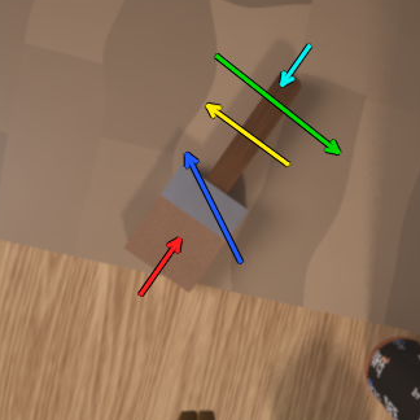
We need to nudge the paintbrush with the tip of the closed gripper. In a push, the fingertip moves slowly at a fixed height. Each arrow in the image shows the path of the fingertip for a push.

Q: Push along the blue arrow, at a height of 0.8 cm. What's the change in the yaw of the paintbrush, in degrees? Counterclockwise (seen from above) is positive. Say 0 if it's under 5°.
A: -19
